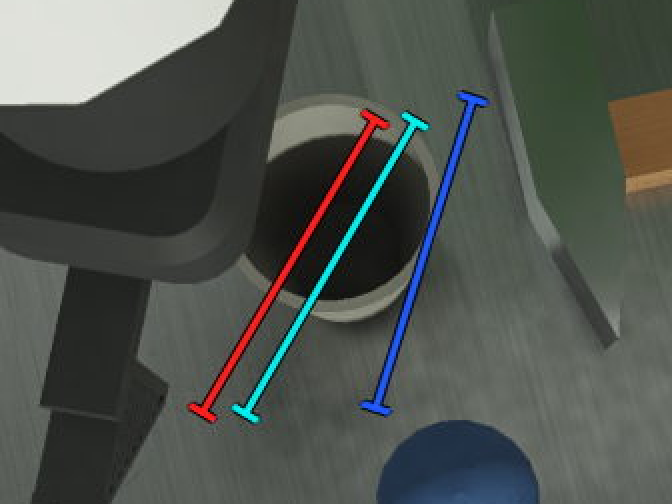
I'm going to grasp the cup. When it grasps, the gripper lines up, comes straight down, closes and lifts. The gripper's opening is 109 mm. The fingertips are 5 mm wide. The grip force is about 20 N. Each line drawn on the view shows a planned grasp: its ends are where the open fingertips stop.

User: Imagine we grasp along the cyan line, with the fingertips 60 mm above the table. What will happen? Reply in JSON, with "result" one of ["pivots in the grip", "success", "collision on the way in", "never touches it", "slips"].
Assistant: {"result": "success"}
